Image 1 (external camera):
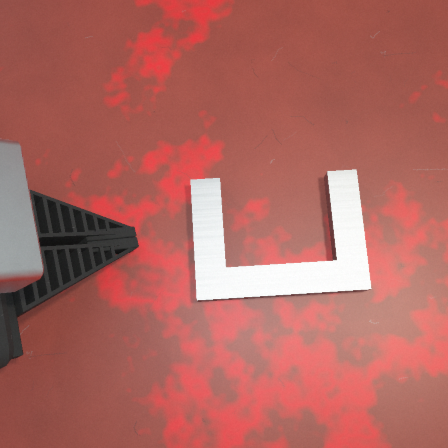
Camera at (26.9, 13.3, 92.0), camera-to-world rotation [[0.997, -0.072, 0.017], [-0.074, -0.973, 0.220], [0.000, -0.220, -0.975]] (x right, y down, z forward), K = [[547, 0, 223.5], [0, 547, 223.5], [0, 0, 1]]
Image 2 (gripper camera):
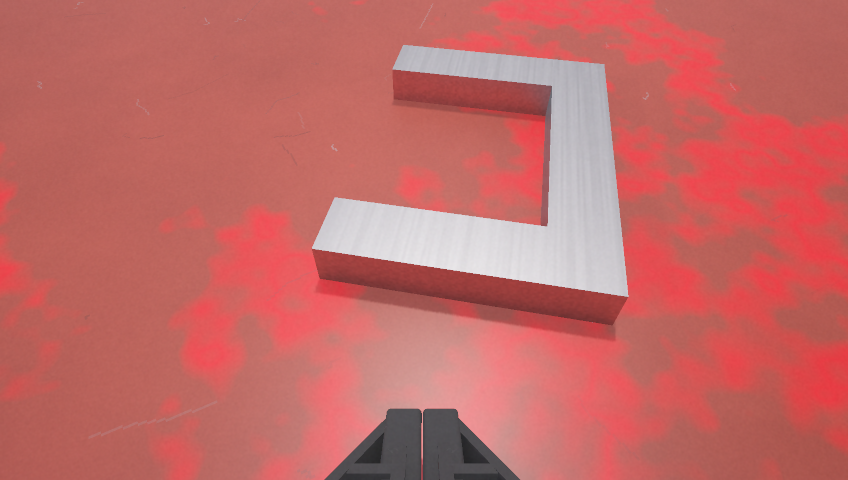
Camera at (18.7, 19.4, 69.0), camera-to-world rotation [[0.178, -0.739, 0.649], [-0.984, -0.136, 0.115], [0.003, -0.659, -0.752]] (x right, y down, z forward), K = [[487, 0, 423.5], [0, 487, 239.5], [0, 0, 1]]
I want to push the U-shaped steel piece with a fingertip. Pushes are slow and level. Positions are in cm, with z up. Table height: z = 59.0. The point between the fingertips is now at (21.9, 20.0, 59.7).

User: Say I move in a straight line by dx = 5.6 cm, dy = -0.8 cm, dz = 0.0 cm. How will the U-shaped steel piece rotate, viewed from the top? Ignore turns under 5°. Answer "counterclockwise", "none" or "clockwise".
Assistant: none

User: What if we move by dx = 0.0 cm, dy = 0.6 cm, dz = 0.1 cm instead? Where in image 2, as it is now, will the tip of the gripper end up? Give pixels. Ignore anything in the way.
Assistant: (391, 434)
